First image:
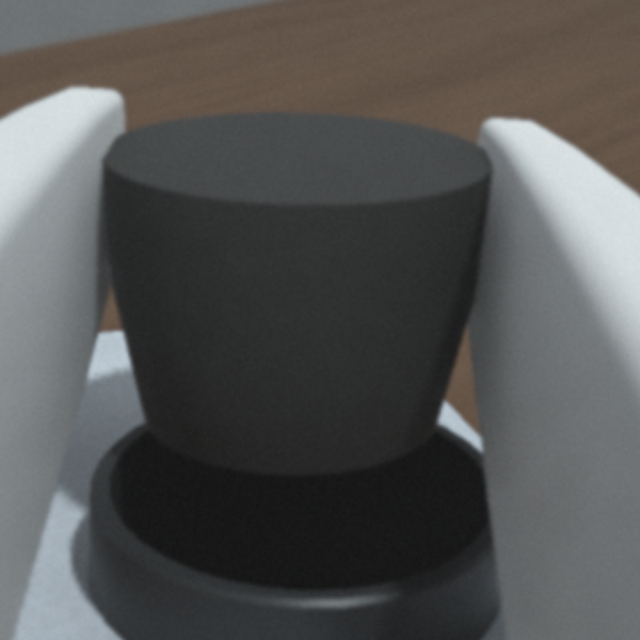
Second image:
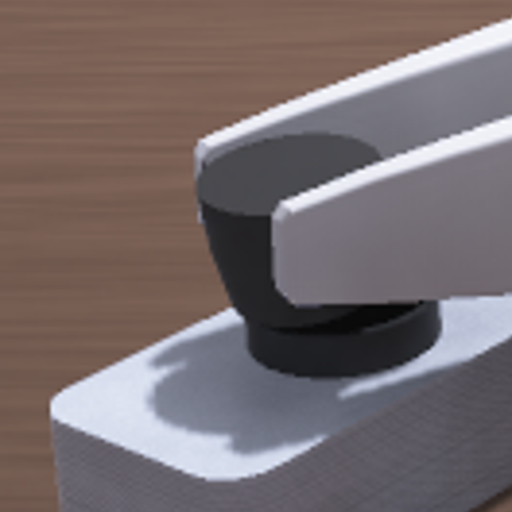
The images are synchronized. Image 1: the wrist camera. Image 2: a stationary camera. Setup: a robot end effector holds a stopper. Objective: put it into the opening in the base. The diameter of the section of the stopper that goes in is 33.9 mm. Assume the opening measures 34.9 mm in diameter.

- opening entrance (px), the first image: (302,482)
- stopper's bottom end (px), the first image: (291,410)
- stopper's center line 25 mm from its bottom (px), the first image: (298,157)
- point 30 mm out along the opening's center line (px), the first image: (321,169)
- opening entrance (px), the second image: (341,293)
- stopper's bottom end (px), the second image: (304,291)
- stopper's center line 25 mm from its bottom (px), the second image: (289,175)
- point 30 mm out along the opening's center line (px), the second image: (330,150)
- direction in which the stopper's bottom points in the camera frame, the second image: [0.09, 0.96, 0.27]
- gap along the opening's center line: 3.1 mm
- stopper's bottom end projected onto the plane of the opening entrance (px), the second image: (305,306)
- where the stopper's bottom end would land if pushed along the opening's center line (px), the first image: (290,439)

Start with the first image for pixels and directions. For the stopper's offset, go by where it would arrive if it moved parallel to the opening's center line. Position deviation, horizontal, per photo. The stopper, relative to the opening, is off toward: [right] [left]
Left

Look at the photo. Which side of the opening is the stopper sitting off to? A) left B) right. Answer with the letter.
A

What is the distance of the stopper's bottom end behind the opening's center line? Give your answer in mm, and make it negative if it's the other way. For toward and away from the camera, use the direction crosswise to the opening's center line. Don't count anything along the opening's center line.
8.2

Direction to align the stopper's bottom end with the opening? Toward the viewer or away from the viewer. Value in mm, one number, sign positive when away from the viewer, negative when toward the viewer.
-8.2

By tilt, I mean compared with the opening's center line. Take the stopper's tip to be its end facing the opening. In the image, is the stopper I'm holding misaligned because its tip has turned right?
Yes

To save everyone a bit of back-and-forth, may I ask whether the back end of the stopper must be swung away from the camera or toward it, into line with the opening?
Toward

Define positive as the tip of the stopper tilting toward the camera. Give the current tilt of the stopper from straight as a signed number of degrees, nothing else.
3.2

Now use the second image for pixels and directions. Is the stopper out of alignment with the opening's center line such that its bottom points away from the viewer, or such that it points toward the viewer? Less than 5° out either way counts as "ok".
ok

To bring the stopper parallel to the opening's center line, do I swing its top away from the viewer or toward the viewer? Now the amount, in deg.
away, 2.7°
